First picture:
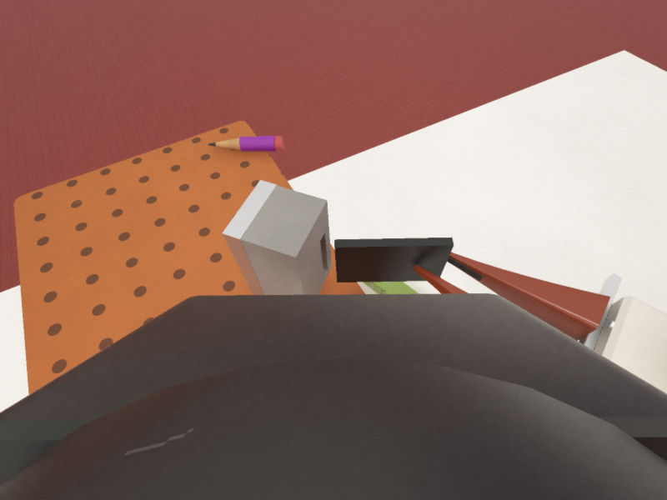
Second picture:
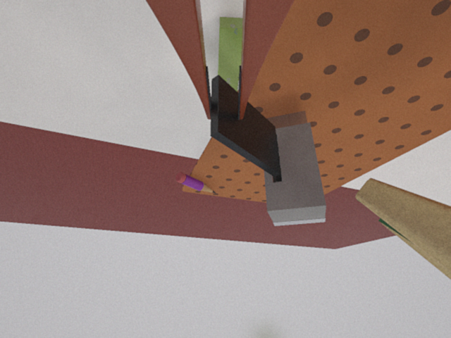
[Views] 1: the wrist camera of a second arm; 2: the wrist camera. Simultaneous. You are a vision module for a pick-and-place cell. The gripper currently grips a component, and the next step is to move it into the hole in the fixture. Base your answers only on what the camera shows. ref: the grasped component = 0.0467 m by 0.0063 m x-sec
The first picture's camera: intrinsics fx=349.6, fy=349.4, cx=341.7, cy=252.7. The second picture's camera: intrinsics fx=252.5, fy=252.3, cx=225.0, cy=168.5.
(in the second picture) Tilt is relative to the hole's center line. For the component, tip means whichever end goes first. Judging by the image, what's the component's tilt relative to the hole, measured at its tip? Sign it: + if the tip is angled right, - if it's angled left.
22°

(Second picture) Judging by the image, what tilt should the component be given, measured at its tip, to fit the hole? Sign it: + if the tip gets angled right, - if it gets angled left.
-22°
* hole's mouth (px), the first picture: (324, 256)
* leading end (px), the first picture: (335, 262)
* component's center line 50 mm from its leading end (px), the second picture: (239, 122)
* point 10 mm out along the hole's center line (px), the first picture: (337, 261)
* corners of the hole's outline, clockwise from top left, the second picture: (268, 135), (276, 133), (282, 181), (273, 182)

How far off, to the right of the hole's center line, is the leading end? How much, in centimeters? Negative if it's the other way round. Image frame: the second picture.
0.1

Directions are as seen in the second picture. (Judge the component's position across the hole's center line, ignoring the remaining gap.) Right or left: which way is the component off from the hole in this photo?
It's off to the right.
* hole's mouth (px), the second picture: (275, 156)
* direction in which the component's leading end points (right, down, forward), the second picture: [0.64, 0.35, 0.69]
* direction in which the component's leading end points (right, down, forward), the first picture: [-1.00, 0.02, 0.01]
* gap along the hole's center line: 0.9 cm
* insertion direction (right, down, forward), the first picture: [-0.93, -0.30, 0.21]
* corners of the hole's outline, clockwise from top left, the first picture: (324, 232), (328, 269), (324, 277), (320, 241)
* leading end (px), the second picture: (274, 150)
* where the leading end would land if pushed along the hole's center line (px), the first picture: (324, 258)
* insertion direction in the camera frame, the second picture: [0.31, 0.44, 0.85]
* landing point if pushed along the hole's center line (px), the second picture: (276, 155)
